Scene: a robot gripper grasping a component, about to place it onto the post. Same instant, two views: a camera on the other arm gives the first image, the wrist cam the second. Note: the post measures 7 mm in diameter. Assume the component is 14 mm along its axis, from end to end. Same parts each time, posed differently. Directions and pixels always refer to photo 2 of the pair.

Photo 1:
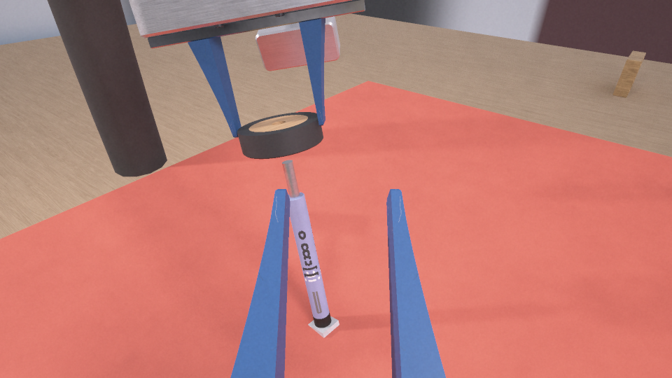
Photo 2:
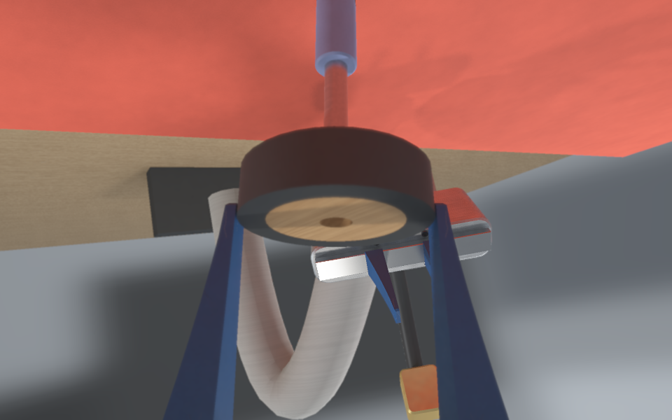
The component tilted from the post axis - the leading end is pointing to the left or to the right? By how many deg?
0°
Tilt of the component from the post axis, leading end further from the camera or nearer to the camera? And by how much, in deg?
0°
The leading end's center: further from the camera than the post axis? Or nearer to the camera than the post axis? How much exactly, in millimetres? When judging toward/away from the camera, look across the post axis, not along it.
0 mm
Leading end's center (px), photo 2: [336, 173]
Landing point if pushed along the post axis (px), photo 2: [336, 137]
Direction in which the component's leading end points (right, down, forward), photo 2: [0.00, -0.94, 0.33]

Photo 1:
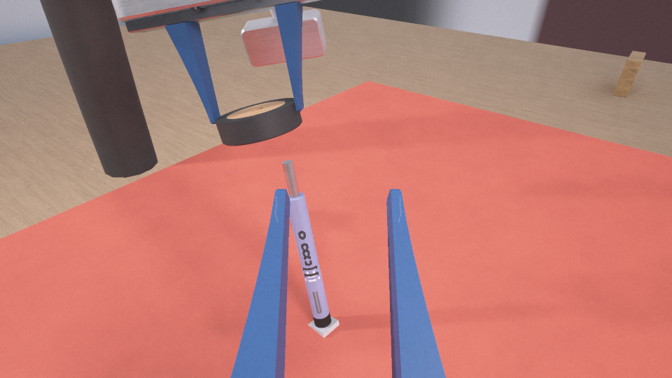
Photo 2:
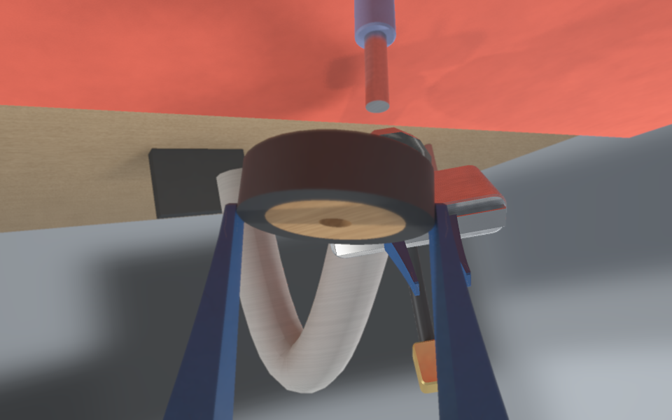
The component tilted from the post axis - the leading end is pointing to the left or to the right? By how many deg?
4° right
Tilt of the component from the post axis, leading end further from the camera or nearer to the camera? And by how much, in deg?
0°
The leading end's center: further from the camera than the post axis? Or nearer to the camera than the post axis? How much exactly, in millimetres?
2 mm nearer
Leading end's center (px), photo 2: [338, 172]
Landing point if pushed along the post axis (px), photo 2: [338, 104]
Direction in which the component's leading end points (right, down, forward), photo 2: [0.06, -0.95, 0.30]
